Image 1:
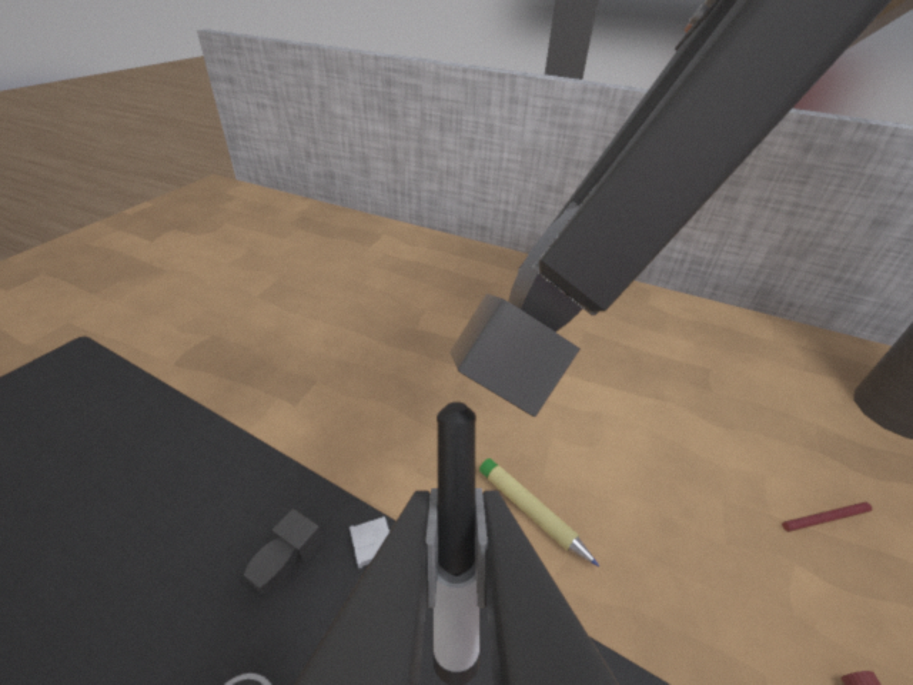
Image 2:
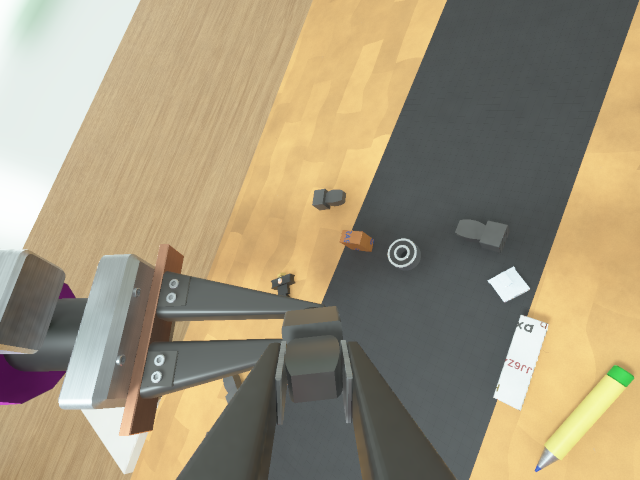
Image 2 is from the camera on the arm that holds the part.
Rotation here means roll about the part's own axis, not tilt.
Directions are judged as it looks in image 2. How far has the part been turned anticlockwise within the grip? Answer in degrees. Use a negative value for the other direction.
6

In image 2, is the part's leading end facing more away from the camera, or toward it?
away

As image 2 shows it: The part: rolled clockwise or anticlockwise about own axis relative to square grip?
anticlockwise

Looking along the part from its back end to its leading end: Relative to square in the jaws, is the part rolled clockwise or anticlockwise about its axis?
anticlockwise
